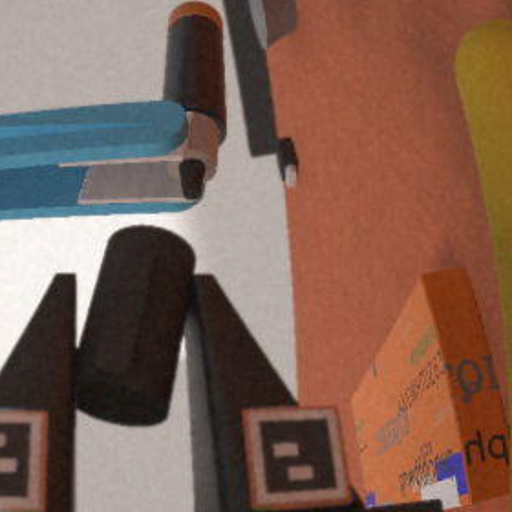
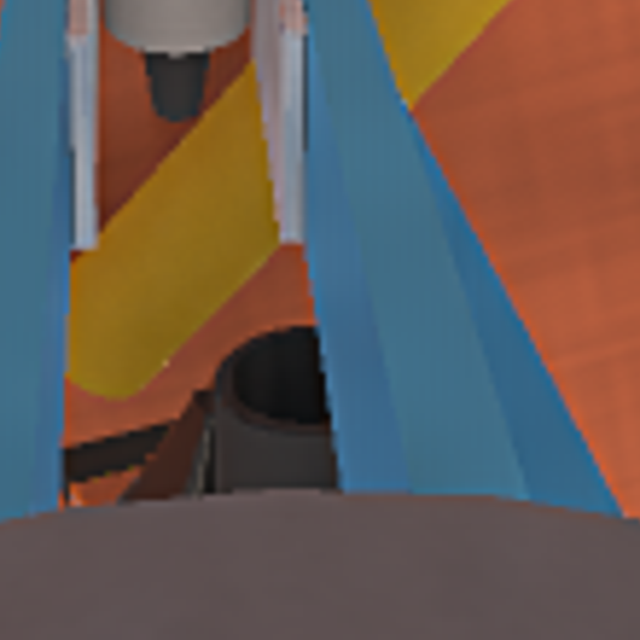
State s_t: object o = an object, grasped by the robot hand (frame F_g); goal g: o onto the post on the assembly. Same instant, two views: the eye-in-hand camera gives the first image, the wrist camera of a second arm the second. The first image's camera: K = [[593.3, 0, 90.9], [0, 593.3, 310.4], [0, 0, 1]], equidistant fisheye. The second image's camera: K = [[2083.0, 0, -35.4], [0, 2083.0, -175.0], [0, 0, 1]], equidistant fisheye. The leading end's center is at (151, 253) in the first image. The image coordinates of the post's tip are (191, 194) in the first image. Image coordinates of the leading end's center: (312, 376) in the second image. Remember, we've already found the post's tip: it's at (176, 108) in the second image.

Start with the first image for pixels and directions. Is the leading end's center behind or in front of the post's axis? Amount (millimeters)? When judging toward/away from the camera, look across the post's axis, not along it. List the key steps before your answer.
The first image: leading end at (151, 253), post at (191, 194)
The second image: leading end at (312, 376), post at (176, 108)
Let g be the gap along the axis, d the offset away from the first image's camera, and s the offset to the right in the first image
s ≈ -8.4 mm
In the first image it looks 13.1 mm out along the axis: 0.73 g + 0.68 d + 0.03 s = 13.1
In the second image it looks 13.3 mm across the axis (right is positive): -0.96 d - 0.29 s = 13.3
Solving: g = 28.8 mm, d = -11.3 mm
So: 11.3 mm in front
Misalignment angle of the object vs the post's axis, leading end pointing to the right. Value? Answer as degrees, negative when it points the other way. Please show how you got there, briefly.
Leading end at (151, 253)
30 mm back along its center line: (122, 378)
If it were straight, that would be at (138, 381)
The difference has a component of 15.7 px to the left
At about 5.29 px/mm, that's 15.7 / 5.29 = 3.0 mm
Its tail end leans asin(3.0 / 30) = 6° that way, so its leading end points to the right
So: 6
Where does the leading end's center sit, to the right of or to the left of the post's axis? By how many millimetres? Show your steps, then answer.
Leading end at (151, 253), post at (191, 194)
Gap along the axis ≈ 28.6 mm
Pushed straight on, it lands at (159, 160)
Its miss has a component of 33.5 px to the left
Scale that way ≈ 3.98 px/mm
Offset = 33.5 / 3.98 = 8.4 mm
So: 8.4 mm left
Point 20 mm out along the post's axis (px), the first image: (188, 256)
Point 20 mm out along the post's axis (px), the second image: (177, 280)
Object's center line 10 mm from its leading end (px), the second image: (312, 457)
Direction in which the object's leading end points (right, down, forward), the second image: [-0.08, -0.95, -0.32]
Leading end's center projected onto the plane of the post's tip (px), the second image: (322, 134)
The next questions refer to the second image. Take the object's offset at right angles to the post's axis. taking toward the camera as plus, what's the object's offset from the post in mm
+4.2 mm
